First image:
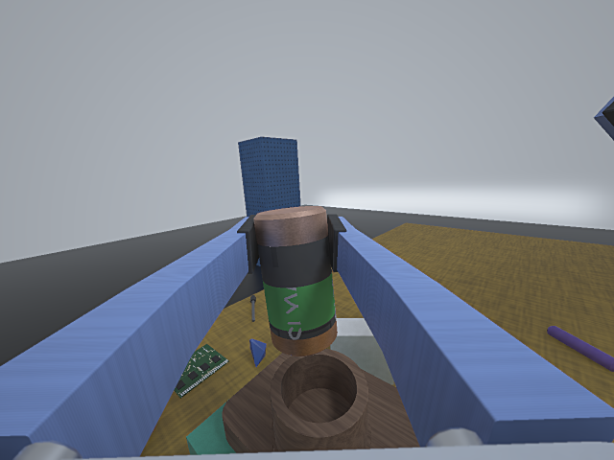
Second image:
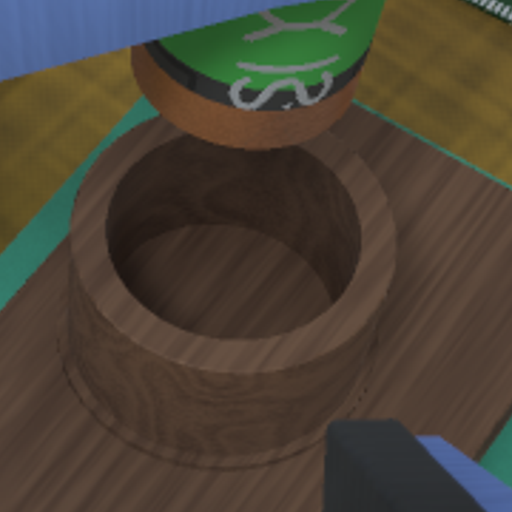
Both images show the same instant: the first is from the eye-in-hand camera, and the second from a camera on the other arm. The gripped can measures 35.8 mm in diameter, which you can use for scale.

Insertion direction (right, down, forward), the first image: [0.05, 0.97, 0.24]
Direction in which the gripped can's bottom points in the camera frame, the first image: [0.11, 0.98, 0.17]
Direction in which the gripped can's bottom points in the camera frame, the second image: [-0.06, 0.48, 0.88]
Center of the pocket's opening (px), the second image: x=233, y=231
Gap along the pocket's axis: 34 mm
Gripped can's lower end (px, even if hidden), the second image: x=241, y=70
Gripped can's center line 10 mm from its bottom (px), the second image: x=253, y=22
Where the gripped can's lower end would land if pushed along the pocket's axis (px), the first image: x=308, y=386
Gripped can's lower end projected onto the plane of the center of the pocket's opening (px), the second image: x=220, y=202
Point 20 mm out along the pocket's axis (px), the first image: x=317, y=354

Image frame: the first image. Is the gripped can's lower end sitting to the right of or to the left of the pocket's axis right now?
Left

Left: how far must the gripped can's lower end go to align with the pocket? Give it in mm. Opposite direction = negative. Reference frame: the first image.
-6

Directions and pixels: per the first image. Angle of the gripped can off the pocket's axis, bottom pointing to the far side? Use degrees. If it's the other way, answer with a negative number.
-4

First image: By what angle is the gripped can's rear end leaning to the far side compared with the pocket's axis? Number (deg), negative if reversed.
4
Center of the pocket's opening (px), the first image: x=318, y=383
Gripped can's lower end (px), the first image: x=304, y=335
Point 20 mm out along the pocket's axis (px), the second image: x=246, y=159

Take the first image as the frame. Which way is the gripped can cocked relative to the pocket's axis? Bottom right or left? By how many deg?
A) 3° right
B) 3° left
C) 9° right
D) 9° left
A

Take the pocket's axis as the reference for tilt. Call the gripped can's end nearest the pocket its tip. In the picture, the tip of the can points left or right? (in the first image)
right

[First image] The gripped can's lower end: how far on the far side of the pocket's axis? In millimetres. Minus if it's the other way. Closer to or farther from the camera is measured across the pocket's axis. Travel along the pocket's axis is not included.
-1

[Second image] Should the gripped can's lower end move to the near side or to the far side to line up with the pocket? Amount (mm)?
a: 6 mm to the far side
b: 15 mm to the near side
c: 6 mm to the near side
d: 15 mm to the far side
c

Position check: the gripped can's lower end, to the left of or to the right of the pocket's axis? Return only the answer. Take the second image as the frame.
Left

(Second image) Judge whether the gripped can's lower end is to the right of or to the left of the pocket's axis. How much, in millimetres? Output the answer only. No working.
Left, 3 mm
